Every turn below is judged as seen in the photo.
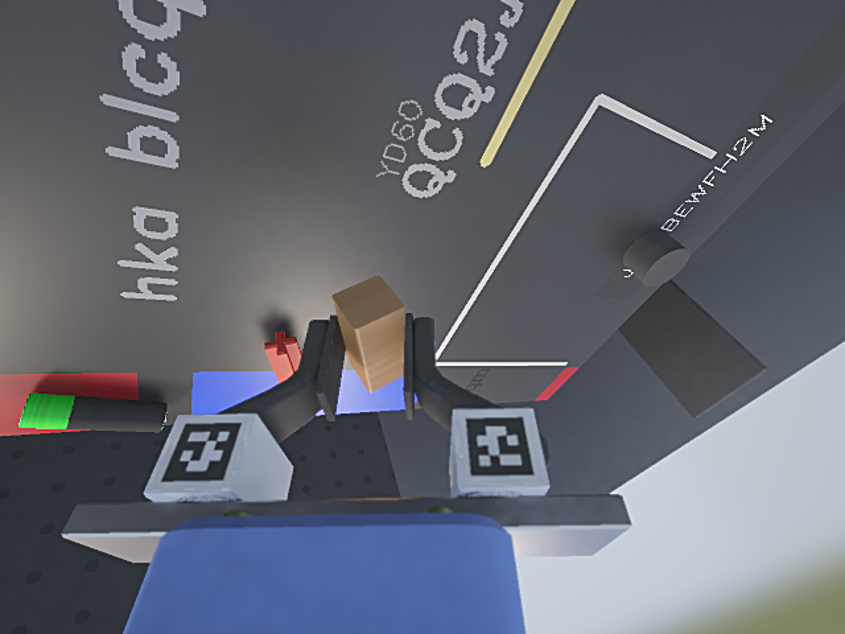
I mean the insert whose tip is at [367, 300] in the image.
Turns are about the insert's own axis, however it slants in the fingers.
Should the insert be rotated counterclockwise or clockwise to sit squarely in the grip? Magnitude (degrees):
clockwise, 31.9°
